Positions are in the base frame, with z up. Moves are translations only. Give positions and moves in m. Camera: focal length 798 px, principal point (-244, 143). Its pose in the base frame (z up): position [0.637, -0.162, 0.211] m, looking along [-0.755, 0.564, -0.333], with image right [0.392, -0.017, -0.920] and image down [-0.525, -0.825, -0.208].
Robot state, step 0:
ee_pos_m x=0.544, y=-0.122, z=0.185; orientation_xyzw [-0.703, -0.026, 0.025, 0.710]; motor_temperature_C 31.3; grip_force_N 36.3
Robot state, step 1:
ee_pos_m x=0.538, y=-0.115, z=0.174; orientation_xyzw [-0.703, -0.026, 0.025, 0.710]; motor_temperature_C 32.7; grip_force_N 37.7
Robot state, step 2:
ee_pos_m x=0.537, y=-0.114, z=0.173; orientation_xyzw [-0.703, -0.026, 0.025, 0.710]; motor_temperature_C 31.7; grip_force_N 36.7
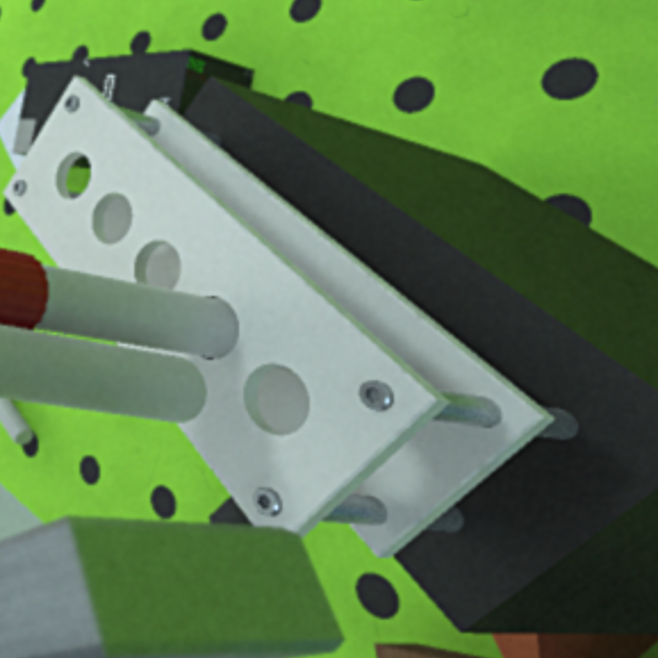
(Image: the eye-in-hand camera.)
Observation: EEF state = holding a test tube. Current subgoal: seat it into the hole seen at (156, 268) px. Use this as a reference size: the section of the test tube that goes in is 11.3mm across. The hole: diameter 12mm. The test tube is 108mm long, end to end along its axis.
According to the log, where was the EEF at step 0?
x=0.544, y=-0.122, z=0.185
